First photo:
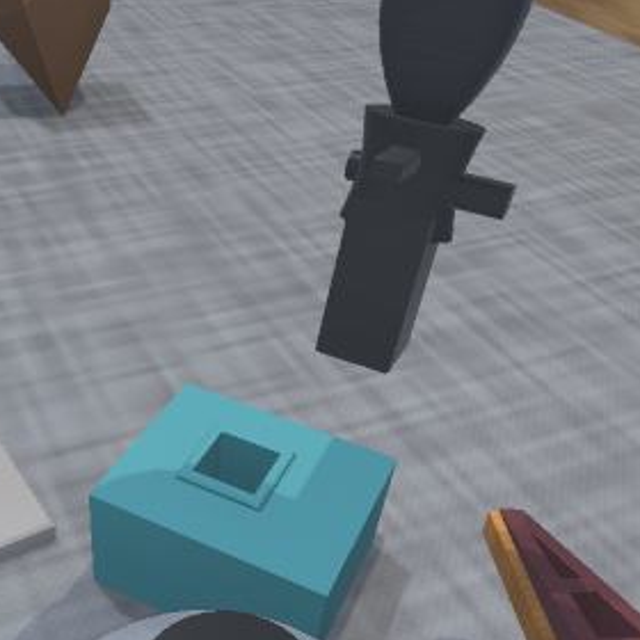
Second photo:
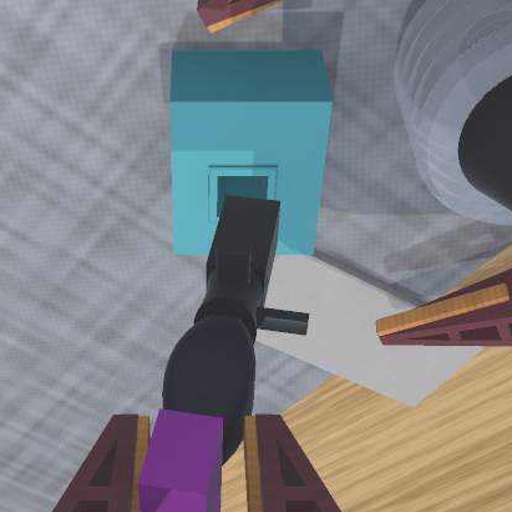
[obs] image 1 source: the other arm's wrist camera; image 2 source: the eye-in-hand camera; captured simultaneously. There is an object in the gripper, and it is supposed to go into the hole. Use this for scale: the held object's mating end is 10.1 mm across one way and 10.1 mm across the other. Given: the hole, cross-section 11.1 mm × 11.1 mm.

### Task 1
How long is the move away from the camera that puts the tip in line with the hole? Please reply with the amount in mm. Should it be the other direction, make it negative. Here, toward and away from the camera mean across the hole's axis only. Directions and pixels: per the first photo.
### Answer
4.9
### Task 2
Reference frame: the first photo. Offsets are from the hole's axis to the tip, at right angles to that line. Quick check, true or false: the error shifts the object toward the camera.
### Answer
True
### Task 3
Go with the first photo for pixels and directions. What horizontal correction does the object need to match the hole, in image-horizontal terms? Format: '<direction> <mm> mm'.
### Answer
left 15.3 mm
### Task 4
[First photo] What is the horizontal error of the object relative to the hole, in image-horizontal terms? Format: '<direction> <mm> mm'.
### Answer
right 15.3 mm
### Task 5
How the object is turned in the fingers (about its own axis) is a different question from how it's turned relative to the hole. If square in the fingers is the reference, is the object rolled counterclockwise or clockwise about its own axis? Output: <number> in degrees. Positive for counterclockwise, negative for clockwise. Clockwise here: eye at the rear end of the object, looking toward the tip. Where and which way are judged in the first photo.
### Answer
0
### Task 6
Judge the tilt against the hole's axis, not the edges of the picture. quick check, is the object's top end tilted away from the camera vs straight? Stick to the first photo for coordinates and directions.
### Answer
yes
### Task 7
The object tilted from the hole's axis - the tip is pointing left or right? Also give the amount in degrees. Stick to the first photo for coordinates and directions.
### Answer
3 degrees left
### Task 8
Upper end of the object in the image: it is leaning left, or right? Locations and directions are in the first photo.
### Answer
right
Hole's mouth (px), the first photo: (237, 461)
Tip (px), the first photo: (361, 350)
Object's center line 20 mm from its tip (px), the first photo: (401, 202)
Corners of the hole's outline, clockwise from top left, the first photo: (222, 431), (281, 453), (253, 494), (192, 470)
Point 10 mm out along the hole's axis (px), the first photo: (242, 415)
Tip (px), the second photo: (252, 218)
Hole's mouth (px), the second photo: (242, 196)
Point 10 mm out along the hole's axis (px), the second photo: (243, 224)
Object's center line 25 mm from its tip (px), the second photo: (229, 309)
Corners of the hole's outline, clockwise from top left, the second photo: (217, 175), (268, 175), (265, 217), (216, 217)
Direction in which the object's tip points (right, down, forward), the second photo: [0.19, -0.72, 0.67]
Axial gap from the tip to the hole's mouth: 28.8 mm
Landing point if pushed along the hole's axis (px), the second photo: (246, 133)
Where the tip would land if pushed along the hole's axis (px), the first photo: (327, 498)
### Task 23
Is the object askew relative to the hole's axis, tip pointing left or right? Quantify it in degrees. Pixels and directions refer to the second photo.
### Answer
11 degrees right
